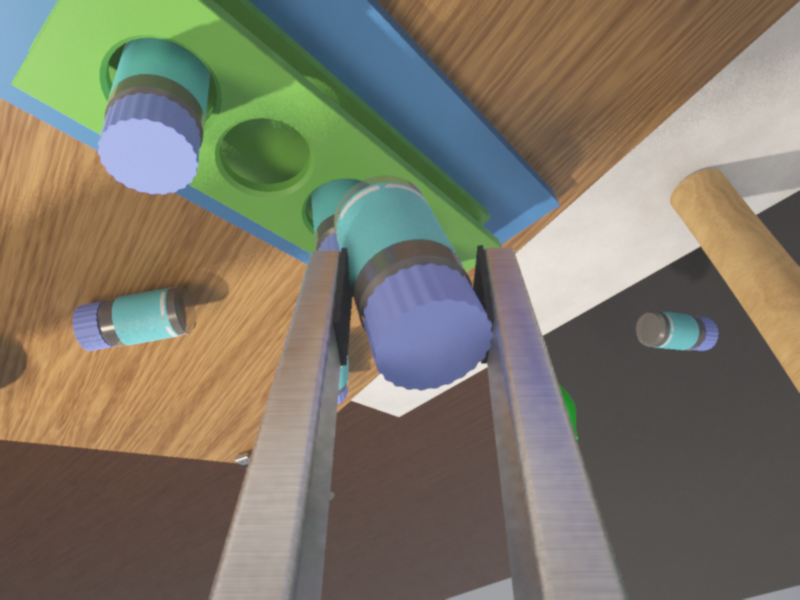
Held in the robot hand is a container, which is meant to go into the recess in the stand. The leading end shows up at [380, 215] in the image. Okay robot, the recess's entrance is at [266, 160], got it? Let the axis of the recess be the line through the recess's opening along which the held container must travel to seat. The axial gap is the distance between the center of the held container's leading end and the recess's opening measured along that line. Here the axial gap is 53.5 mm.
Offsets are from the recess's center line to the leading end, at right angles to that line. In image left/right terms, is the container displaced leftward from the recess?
No

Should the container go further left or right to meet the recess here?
left

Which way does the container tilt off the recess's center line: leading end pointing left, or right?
Left

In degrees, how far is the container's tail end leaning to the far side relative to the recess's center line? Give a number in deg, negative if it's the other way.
-13

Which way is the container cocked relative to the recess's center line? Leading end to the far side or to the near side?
Far side

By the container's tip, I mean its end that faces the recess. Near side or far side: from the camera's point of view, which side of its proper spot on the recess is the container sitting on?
Near side

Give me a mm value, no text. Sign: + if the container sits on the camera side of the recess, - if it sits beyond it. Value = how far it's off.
18.8

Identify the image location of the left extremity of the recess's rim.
[220, 162]

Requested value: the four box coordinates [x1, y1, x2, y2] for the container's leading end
[340, 178, 418, 249]

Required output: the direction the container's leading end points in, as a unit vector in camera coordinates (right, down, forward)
[-0.23, -0.61, 0.76]

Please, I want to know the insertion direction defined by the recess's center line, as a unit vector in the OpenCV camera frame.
[-0.16, -0.78, 0.61]

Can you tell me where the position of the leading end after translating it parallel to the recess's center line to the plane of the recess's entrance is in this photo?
[358, 107]

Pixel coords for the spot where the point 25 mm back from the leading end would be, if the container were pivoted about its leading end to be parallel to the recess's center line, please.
[393, 284]
